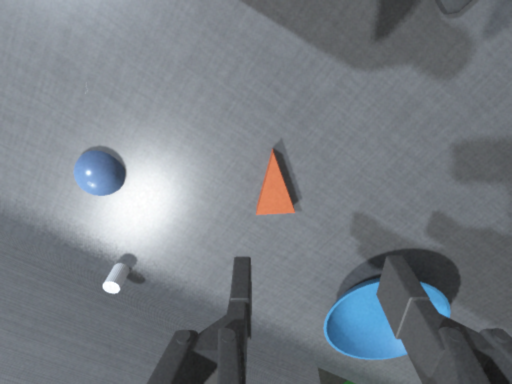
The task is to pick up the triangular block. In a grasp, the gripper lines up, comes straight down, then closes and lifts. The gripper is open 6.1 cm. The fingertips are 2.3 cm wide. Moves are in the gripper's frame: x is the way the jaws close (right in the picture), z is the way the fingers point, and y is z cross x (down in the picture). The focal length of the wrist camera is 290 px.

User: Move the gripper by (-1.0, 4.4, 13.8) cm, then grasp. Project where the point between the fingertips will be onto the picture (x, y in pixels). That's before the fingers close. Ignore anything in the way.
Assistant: (276, 202)

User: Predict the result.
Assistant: It's held firmly, and lifts cleanly.

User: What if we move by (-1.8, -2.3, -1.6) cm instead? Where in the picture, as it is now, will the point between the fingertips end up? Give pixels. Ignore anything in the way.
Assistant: (282, 264)

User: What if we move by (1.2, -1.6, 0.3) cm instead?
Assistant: (345, 246)

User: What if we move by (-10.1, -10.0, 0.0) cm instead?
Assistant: (16, 43)

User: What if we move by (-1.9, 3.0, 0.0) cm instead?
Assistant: (274, 318)
